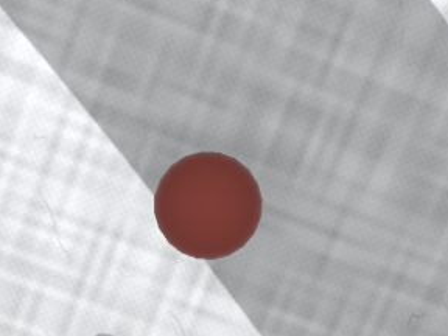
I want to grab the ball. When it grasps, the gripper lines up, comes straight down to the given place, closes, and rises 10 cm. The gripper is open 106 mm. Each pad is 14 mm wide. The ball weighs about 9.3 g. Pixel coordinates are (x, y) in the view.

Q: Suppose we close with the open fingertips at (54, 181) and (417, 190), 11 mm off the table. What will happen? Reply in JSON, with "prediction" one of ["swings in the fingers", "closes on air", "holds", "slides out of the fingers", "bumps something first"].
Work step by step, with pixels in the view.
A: Way in: clear.
The fingers overlap it by 20 mm from their tips.
Width at the pads: 30 mm
Once gripped, the pads press on it head-on.
Weight: about 9.3 g
Center of mass: (208, 205), 5 mm horizontally from the middle of where it's gripped
The pads can hold that.
Answer: {"prediction": "holds"}
